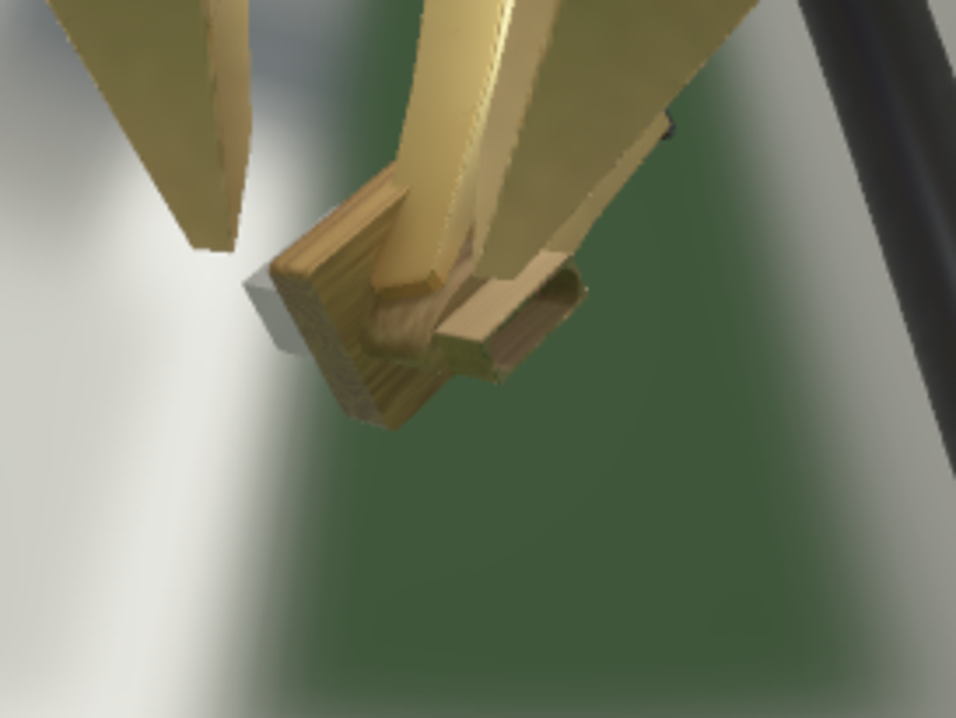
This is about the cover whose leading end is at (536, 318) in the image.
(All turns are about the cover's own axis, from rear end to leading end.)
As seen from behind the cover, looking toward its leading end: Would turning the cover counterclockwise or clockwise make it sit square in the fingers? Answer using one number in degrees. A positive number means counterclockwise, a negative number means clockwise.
-12.0
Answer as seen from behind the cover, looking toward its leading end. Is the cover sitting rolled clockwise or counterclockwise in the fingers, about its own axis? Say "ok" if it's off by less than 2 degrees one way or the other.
counterclockwise
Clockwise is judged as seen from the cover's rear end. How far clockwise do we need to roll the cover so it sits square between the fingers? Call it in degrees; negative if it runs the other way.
12.0
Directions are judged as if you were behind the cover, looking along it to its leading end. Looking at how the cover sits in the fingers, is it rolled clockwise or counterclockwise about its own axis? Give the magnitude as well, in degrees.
12.0 degrees counterclockwise
